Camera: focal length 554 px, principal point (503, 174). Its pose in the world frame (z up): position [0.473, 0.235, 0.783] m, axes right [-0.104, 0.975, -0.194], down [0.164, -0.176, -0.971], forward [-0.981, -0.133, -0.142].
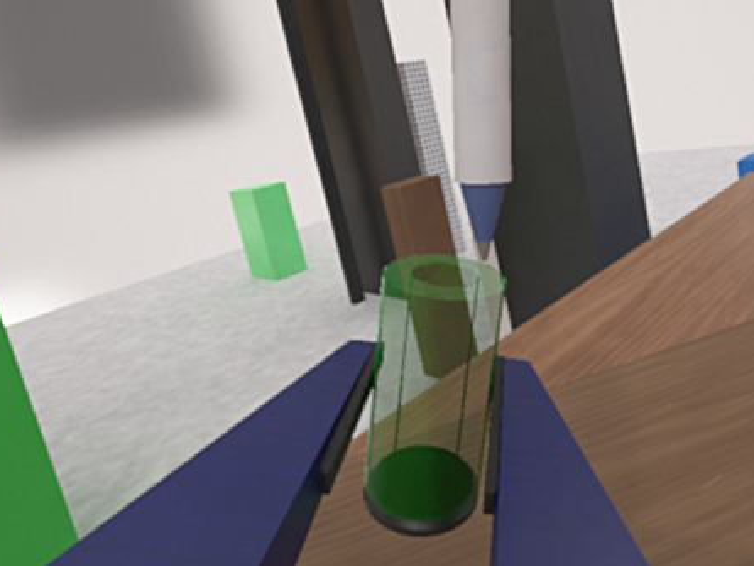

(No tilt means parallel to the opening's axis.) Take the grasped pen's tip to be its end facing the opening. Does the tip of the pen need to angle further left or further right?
Further left
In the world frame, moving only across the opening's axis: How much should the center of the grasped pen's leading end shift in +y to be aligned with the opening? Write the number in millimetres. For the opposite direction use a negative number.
-5.4
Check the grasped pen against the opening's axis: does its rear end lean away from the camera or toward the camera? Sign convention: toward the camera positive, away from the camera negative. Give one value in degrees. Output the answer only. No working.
-5
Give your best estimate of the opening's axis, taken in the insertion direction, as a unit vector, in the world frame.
[0.02, -0.31, -0.95]
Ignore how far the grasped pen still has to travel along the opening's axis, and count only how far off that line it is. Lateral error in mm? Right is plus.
5.8 mm
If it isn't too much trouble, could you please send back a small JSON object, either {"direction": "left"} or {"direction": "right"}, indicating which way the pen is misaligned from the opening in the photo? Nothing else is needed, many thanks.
{"direction": "right"}
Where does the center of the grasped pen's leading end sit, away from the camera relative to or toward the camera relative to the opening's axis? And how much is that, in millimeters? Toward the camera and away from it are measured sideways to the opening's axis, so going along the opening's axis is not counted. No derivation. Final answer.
away, 0.1 mm
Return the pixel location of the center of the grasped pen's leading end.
(484, 260)
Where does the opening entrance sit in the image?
(445, 273)
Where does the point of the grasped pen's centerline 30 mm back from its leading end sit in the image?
(480, 67)
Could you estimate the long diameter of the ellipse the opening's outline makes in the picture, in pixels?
68 px
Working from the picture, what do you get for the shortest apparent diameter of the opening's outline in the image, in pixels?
23 px
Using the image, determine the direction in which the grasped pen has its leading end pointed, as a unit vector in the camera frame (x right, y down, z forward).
[0.01, 1.00, 0.08]
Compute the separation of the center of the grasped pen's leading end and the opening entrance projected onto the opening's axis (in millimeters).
2.8 mm
